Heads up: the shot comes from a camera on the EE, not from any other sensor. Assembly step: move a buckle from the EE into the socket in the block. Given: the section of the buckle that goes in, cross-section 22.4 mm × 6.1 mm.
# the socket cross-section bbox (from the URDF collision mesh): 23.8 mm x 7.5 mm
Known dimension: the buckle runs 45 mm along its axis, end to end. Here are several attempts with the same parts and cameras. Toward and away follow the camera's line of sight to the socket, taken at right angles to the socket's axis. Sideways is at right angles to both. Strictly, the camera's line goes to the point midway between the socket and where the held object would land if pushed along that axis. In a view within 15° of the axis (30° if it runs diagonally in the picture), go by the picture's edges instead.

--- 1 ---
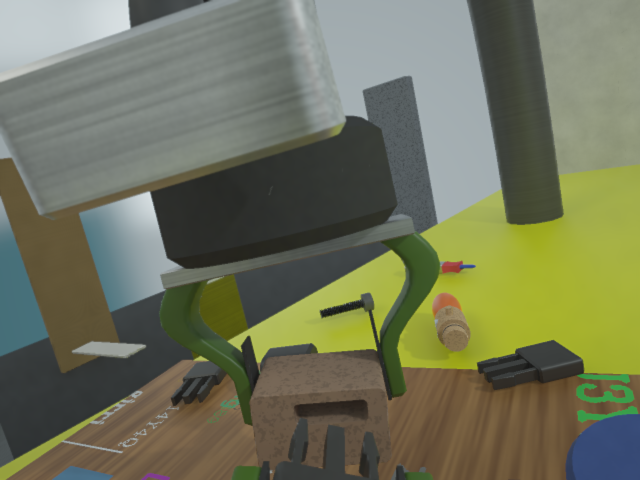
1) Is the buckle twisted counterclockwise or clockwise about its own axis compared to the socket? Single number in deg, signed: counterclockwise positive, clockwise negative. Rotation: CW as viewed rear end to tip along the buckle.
-16
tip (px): (334, 435)
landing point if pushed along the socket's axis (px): (335, 393)
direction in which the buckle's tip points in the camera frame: [0.05, -0.08, 1.00]

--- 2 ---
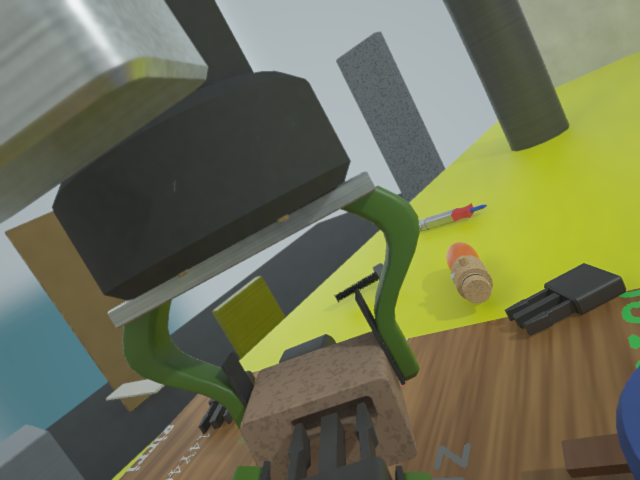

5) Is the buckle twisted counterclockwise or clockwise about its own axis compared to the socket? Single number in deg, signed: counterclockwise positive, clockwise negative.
0
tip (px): (333, 423)
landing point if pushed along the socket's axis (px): (333, 418)
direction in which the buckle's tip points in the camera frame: [0.04, -0.22, 0.98]

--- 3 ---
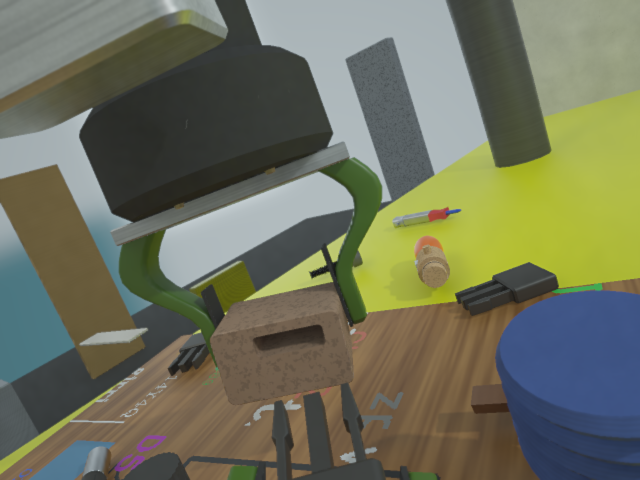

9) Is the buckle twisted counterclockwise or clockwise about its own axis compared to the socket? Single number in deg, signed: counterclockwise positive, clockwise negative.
1
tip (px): (313, 399)
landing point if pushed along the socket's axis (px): (318, 347)
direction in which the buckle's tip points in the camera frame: [-0.12, -0.49, 0.86]

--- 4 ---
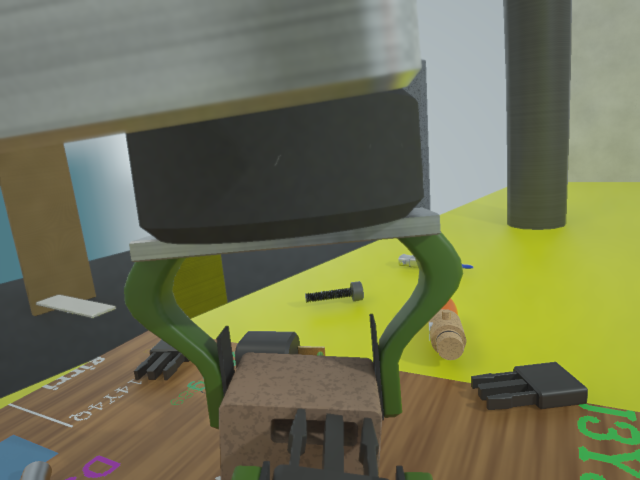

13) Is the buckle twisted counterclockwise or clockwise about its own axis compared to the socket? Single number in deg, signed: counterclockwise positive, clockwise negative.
-6
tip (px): (333, 423)
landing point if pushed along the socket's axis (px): (333, 422)
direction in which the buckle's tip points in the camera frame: [0.04, -0.22, 0.98]

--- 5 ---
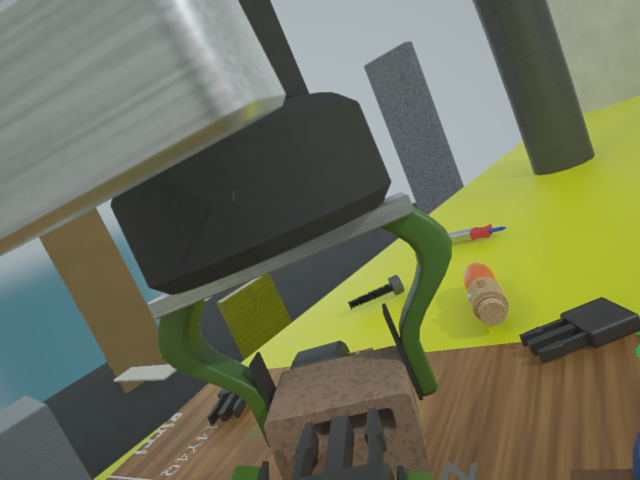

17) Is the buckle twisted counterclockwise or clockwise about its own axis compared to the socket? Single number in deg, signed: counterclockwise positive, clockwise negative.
2
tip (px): (343, 424)
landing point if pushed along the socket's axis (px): (344, 408)
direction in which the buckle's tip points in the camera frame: [0.12, -0.20, 0.97]

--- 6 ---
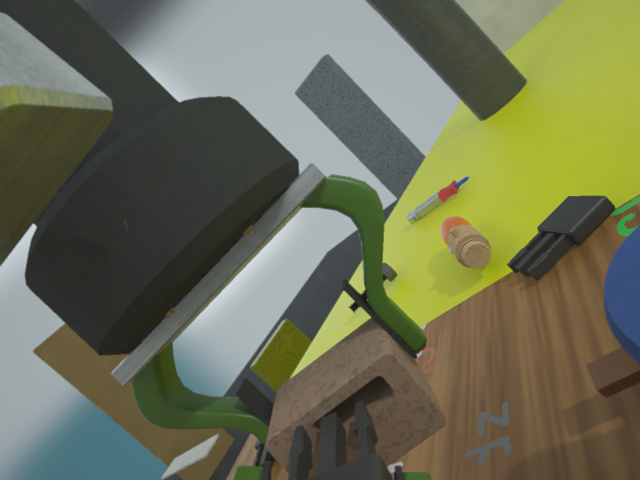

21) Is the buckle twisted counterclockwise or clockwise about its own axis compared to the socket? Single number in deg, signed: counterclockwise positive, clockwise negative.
-13
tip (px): (333, 423)
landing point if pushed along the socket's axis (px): (333, 421)
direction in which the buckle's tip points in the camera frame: [0.04, -0.22, 0.98]

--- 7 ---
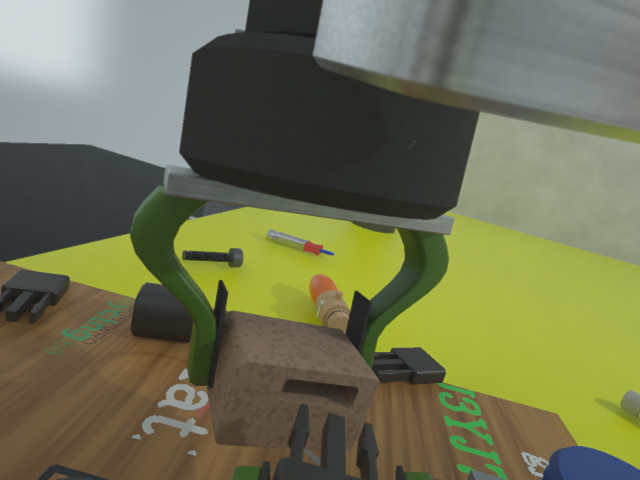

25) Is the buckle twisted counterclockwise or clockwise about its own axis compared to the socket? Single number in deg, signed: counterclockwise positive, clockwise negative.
2
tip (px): (333, 423)
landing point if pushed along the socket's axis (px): (321, 399)
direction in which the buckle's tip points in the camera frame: [0.04, -0.22, 0.98]

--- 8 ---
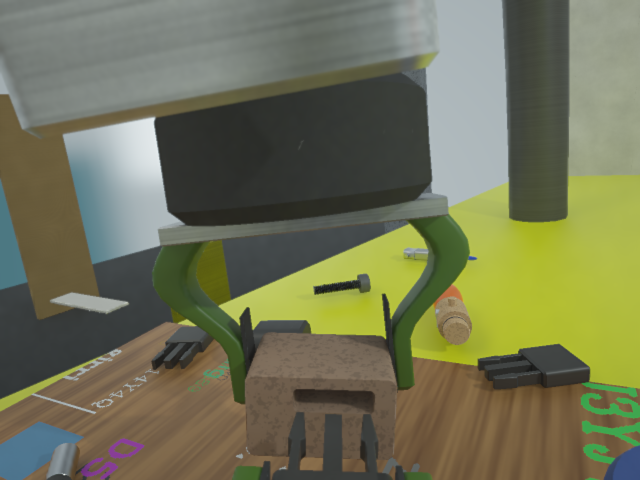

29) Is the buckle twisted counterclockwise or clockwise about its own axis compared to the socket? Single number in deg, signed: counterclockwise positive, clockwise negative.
0
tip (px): (333, 423)
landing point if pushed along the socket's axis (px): (333, 401)
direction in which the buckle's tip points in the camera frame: [0.04, -0.22, 0.98]
